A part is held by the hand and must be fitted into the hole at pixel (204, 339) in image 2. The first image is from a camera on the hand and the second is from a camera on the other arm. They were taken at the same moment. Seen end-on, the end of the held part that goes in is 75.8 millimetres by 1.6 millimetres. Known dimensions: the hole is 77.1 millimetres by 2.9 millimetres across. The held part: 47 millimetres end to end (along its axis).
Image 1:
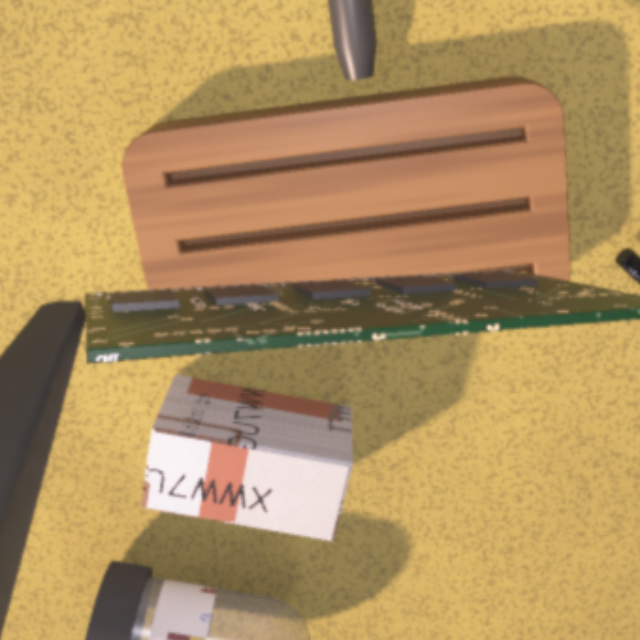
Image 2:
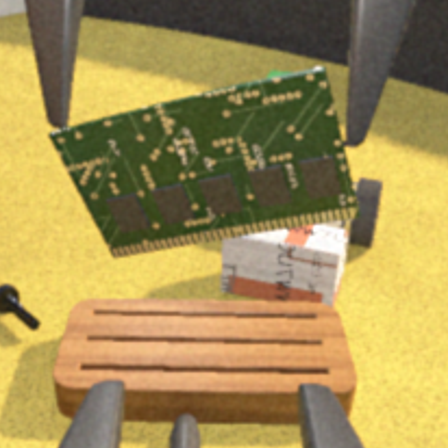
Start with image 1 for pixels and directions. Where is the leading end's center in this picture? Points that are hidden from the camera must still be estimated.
(314, 284)
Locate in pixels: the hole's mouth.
(353, 225)
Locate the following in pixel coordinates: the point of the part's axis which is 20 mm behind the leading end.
(349, 300)
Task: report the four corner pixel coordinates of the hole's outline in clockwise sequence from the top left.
(179, 240), (528, 197), (529, 210), (182, 253)
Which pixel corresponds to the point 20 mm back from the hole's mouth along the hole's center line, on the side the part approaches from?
(354, 254)
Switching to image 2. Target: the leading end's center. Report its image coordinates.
(231, 236)
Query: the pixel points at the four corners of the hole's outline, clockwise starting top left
(88, 334), (319, 339), (321, 344), (86, 340)
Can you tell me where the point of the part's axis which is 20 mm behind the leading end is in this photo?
(210, 182)
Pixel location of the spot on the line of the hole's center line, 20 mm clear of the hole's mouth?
(205, 287)
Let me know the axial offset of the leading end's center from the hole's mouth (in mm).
38.4 mm
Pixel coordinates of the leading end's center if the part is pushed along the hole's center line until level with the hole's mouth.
(226, 342)
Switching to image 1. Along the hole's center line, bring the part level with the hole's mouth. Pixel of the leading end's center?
(319, 223)
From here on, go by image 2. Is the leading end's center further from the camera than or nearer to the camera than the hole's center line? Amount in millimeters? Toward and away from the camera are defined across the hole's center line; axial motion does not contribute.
Nearer, 1.2 mm
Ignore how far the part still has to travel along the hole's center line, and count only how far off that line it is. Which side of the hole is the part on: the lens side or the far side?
the lens side
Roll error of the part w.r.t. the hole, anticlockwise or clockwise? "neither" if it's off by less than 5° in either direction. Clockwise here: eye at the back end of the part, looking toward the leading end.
Clockwise
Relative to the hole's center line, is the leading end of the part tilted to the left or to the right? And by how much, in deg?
Right, 19°
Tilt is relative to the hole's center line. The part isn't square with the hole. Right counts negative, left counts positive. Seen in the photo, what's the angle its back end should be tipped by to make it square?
-19°
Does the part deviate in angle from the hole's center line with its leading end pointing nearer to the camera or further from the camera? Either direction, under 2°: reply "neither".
Further
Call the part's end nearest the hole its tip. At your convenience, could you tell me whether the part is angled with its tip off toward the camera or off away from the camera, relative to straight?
Away
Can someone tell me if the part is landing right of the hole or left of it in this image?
It's landing right of it.
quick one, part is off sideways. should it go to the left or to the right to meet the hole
to the left
